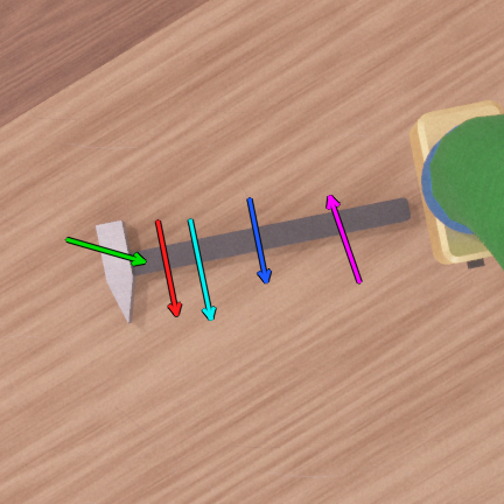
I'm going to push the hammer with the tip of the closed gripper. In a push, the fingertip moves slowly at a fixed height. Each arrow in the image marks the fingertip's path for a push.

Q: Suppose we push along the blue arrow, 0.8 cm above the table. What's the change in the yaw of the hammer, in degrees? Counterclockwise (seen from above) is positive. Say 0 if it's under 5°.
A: -28
